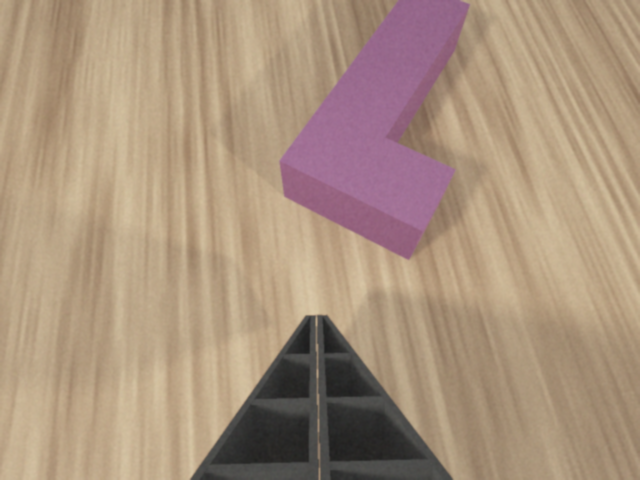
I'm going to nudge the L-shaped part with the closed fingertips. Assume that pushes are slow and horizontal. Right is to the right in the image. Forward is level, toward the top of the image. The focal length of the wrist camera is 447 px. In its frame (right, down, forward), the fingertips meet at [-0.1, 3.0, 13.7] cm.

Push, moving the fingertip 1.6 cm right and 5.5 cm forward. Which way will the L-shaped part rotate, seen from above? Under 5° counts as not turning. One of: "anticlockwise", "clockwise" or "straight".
straight
